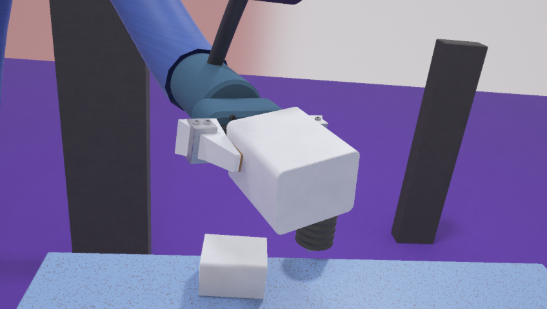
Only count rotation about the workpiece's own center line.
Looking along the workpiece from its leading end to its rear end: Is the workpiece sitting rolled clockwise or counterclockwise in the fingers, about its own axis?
Counterclockwise
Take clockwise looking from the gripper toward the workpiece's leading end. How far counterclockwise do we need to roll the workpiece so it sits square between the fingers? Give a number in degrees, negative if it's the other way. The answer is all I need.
11
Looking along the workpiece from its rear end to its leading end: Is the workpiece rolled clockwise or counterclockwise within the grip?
Clockwise
